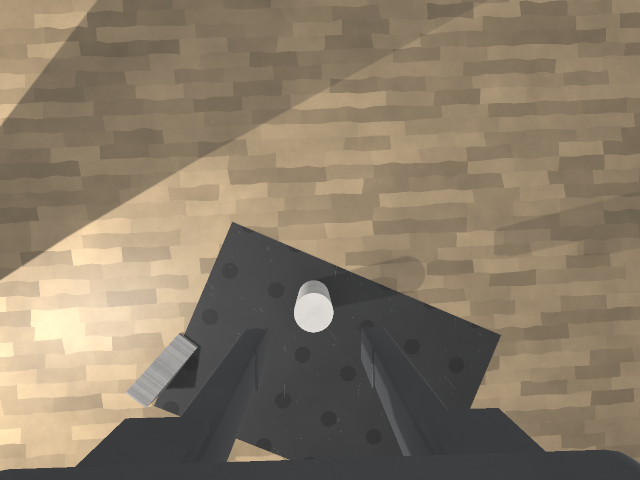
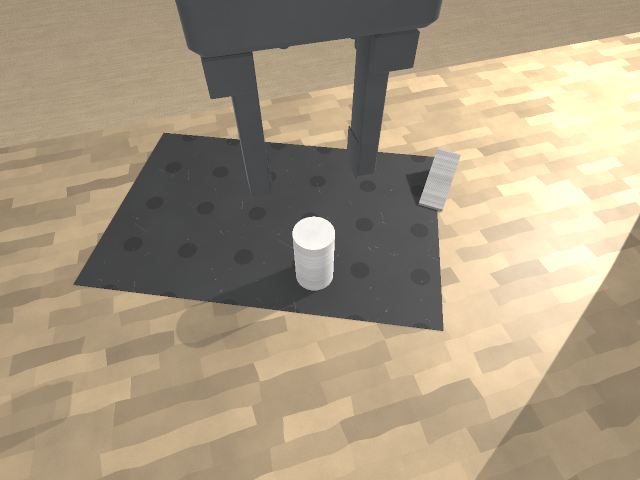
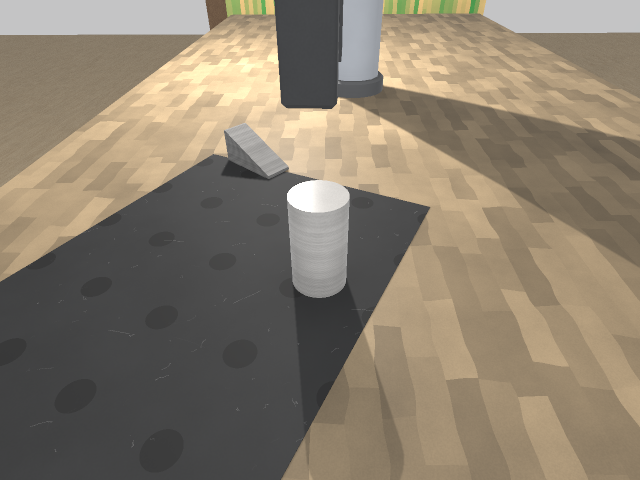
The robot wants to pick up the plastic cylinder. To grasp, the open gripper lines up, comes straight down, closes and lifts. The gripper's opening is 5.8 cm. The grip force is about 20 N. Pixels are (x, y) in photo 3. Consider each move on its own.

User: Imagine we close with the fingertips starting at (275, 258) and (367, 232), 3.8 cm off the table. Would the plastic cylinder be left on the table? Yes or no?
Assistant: No

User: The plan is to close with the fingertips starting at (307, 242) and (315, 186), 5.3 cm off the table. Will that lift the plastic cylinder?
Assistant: Yes.

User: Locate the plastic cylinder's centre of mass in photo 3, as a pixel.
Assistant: (318, 240)

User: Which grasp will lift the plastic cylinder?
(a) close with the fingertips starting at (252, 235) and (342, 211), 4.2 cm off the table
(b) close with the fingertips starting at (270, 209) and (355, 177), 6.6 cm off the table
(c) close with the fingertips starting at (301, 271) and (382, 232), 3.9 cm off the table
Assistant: (a)

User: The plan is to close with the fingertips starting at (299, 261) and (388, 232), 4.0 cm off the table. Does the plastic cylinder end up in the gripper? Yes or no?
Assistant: No

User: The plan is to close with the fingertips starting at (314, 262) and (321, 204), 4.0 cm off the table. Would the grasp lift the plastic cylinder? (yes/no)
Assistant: yes

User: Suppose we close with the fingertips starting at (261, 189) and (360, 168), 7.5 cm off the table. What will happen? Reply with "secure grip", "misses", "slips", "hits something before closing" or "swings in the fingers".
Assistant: misses

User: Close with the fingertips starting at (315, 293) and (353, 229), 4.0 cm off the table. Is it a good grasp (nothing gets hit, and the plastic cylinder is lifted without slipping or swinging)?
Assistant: No.
